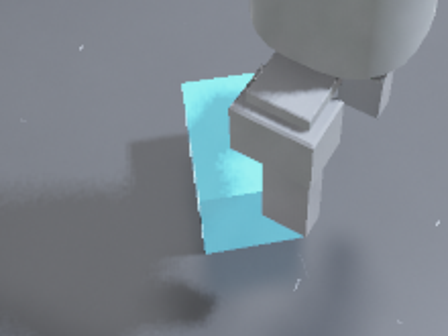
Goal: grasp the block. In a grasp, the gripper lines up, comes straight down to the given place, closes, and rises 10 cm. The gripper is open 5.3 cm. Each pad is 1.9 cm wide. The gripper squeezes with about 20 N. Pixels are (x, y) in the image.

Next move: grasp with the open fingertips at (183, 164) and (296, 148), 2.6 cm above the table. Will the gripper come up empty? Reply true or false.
false
